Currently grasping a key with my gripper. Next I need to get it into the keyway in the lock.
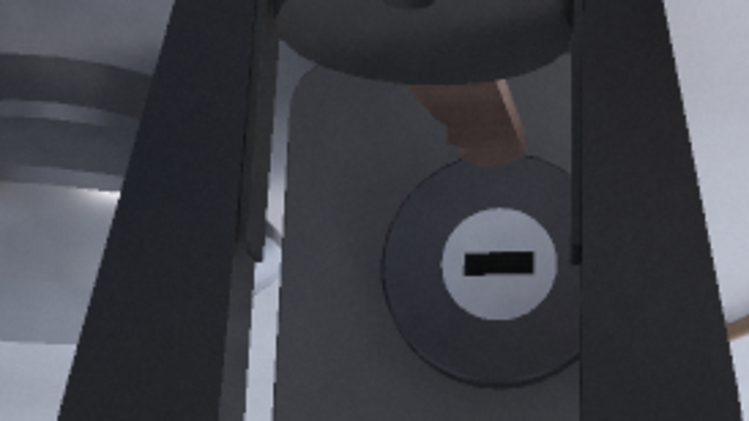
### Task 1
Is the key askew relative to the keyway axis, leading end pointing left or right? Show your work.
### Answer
Leading end at (490, 155)
30 mm back along its center line: (440, 46)
If it were straight, that would be at (471, 44)
The difference has a component of 31.4 px left
At about 12.07 px/mm, that's 31.4 / 12.07 = 2.6 mm
Its back end leans asin(2.6 / 30) = 5° that way, so its leading end points right
So: Right

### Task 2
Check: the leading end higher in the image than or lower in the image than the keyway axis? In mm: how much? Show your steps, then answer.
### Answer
Leading end at (490, 155), keyway at (499, 263)
Gap along the axis ≈ 31.4 mm
Pushed straight in, it lands at (504, 234)
Its miss has a component of 28.8 px up in the image
Scale that way ≈ 8.04 px/mm
Offset = 28.8 / 8.04 = 3.6 mm
So: 3.6 mm higher

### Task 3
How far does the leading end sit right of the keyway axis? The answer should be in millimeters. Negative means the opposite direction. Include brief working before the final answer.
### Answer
Leading end at (490, 155), keyway at (499, 263)
Gap along the axis ≈ 31.4 mm
Pushed straight in, it lands at (504, 234)
Its miss has a component of 5.3 px right
Scale that way ≈ 8.26 px/mm
Offset = 5.3 / 8.26 = 0.6 mm
So: 0.6
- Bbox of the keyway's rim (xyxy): [463, 251, 534, 275]
